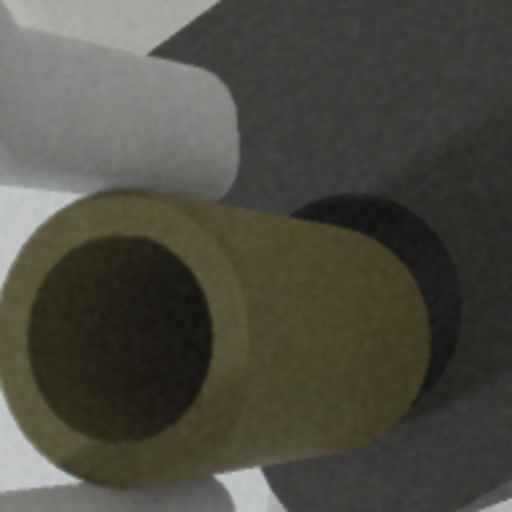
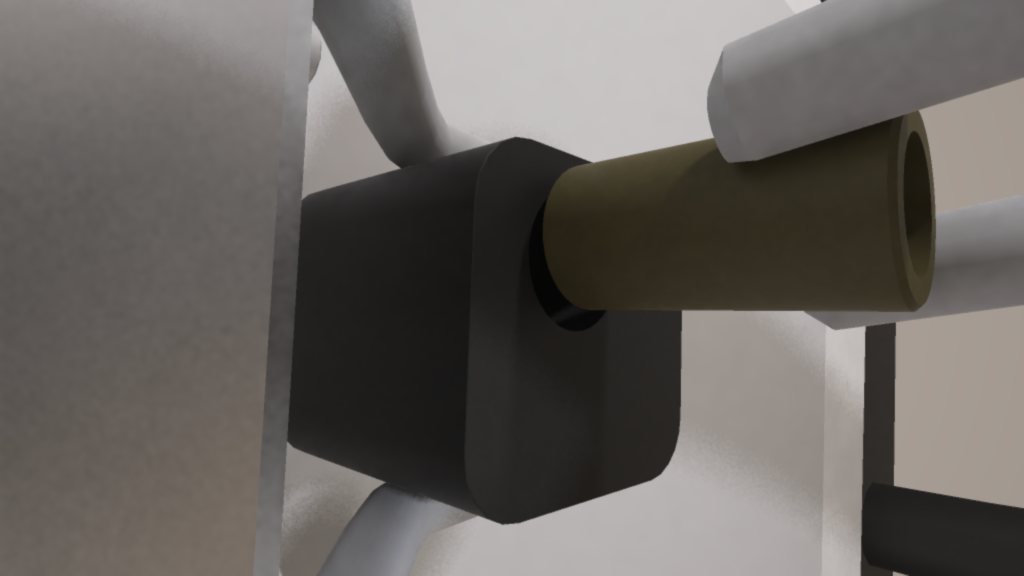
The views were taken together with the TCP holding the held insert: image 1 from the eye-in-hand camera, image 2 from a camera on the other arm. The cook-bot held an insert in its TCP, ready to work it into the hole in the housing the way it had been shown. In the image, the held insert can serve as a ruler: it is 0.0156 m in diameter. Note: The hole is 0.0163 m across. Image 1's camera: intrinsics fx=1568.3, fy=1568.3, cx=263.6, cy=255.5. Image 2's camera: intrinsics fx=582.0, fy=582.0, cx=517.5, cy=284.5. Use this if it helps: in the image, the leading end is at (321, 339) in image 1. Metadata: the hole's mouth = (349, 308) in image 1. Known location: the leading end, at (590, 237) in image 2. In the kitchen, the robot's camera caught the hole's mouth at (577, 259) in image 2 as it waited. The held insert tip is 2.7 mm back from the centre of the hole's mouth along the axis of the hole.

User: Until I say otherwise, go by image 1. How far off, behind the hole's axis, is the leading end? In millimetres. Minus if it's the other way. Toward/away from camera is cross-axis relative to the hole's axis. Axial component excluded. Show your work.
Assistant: Image 1: leading end at (321, 339), hole at (349, 308)
Image 2: leading end at (590, 237), hole at (577, 259)
Let g be the gap along the axis, d the offset away from image 1's camera, and s the offset downward in image 1
s ≈ 2.2 mm
In image 1 it looks 1.8 mm out along the axis: 0.34 g + 0.94 d - 0.03 s = 1.8
In image 2 it looks 1.5 mm out along the axis: 0.79 g + 0.4 d - 0.46 s = 1.5
Solving: g = 2.7 mm, d = 1.0 mm
So: 1.0
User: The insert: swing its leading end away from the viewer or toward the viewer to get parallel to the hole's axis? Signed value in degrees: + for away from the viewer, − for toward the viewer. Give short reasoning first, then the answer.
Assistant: If it were straight, the insert would be seen about 21° from end-on
It's seen about 21° from end-on
Its back end leans 21 - 21 = 0°
So: 0
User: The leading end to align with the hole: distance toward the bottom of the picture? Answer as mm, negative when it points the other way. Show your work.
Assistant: Leading end at (321, 339), hole at (349, 308)
Gap along the axis ≈ 2.7 mm
Pushed straight in, it lands at (335, 339)
Its miss has a component of 31.2 px toward the bottom of the picture
Scale that way ≈ 14.24 px/mm
Offset = 31.2 / 14.24 = 2.2 mm
So: -2.2
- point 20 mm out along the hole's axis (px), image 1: (234, 301)
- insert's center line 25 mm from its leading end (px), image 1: (158, 338)
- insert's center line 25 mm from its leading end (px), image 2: (847, 212)
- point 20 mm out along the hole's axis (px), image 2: (755, 247)
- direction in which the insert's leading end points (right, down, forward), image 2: [-0.73, 0.02, 0.69]
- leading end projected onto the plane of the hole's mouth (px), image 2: (570, 239)
